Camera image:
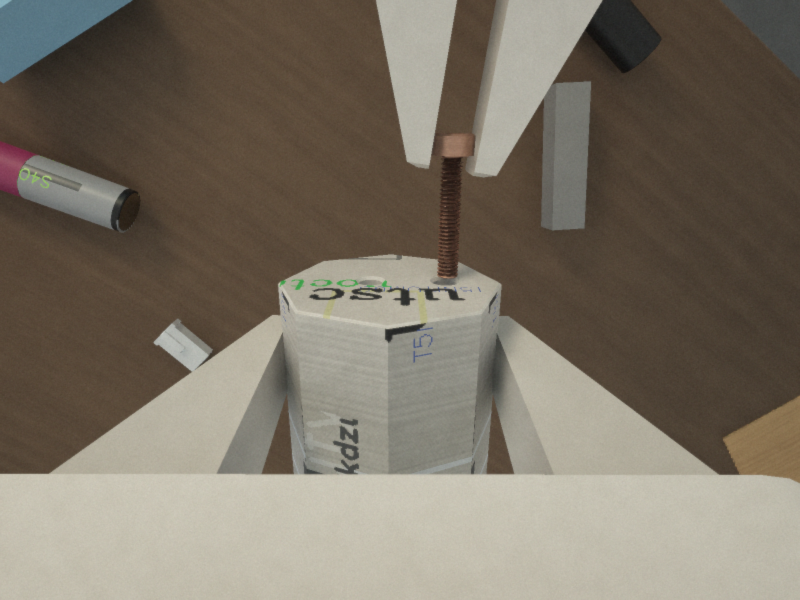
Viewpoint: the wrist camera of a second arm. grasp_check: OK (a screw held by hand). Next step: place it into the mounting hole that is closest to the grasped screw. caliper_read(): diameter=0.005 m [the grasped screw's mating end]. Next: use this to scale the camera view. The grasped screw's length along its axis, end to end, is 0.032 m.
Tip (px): (447,275)
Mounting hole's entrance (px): (444,280)
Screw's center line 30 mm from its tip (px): (452,141)
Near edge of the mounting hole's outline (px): (444,284)
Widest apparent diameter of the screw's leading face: 20 px
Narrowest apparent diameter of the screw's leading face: 6 px

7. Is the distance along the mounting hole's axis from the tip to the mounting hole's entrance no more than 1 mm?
Yes
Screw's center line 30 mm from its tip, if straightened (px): (452,141)
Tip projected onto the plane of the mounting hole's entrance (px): (447,277)

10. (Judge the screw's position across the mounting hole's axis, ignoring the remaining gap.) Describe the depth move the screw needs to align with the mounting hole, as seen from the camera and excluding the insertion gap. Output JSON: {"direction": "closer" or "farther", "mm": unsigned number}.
{"direction": "closer", "mm": 2}

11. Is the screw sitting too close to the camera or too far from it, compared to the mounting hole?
Too far
